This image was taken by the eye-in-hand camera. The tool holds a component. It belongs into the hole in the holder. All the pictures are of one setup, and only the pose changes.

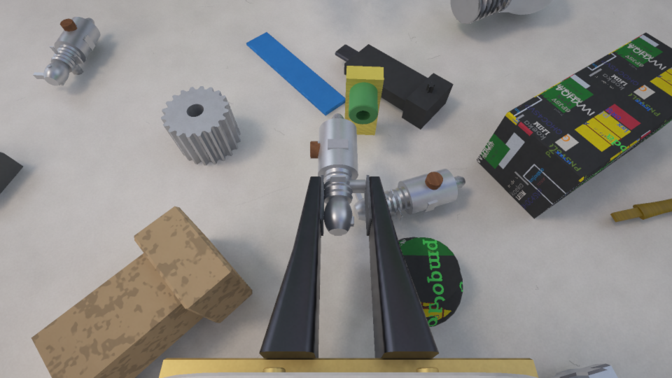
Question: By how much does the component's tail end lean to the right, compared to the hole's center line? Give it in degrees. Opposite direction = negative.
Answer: 3
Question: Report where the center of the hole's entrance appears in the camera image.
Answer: [363, 115]
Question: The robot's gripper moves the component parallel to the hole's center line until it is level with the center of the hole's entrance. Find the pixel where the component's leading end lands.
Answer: [338, 109]

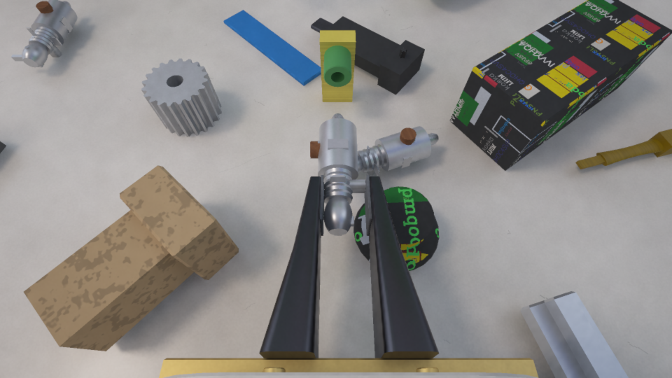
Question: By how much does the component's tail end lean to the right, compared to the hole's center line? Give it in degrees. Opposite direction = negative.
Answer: 0
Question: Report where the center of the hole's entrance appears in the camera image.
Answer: [337, 77]
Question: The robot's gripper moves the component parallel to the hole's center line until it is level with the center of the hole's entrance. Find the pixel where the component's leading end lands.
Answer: [337, 77]

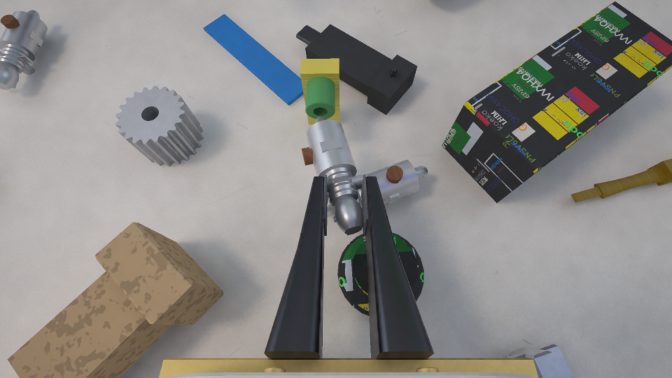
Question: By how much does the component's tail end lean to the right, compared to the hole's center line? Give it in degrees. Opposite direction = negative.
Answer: 14
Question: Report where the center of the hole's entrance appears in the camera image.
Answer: [320, 111]
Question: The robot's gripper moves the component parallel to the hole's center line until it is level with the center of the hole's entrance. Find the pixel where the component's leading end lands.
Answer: [320, 111]

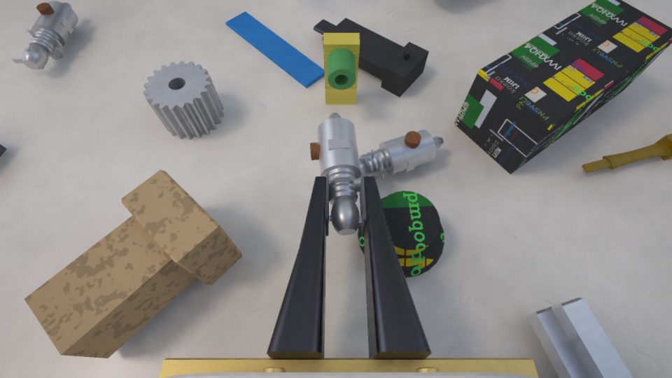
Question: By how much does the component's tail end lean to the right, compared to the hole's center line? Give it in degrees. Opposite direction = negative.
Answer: 5
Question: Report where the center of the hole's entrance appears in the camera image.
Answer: [341, 80]
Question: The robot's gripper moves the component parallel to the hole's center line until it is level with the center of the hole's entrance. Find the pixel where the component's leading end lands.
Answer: [334, 79]

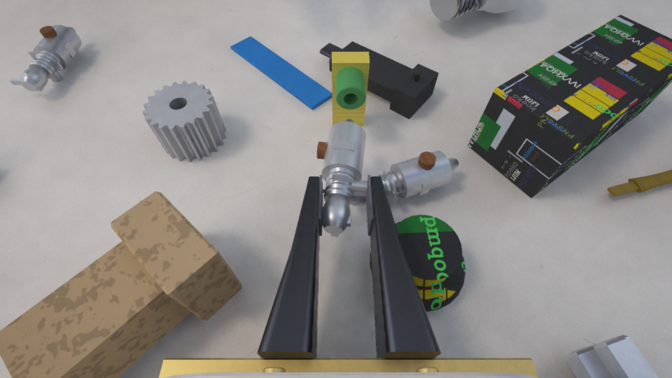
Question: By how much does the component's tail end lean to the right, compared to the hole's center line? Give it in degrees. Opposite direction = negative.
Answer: -7
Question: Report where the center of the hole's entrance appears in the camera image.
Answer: [350, 99]
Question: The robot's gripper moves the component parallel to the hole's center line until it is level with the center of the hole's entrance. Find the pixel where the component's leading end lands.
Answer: [349, 108]

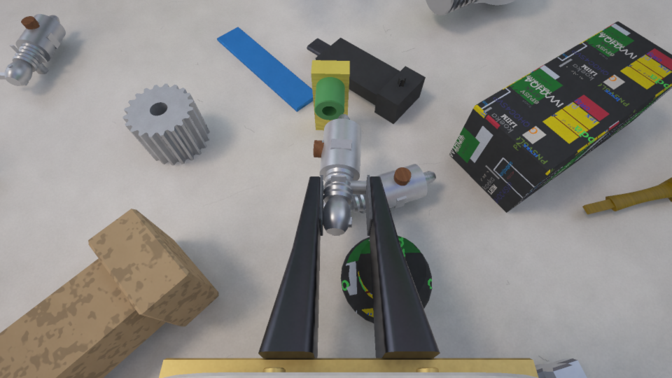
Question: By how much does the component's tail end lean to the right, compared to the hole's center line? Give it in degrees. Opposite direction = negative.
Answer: -2
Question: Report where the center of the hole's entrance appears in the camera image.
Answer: [329, 111]
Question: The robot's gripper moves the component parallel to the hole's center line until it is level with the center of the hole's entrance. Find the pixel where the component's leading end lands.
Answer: [344, 112]

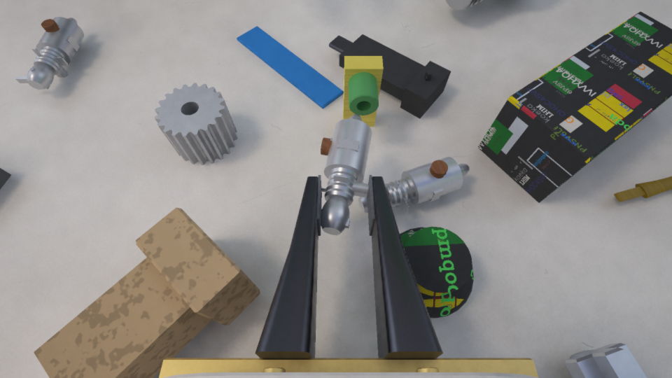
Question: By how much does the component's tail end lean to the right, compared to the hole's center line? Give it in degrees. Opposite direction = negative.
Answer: -11
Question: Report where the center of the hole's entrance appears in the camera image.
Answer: [363, 106]
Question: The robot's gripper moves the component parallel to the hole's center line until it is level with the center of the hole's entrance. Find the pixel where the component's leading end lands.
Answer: [356, 107]

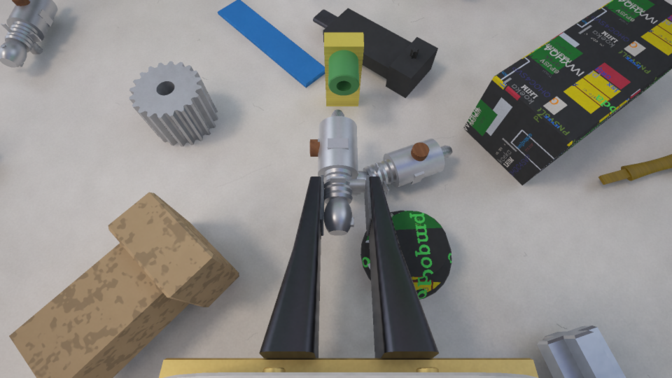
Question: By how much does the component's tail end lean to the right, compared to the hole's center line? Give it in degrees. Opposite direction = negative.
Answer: 0
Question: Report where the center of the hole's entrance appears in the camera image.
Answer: [343, 86]
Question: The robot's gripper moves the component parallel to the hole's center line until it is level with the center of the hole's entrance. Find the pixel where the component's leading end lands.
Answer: [337, 94]
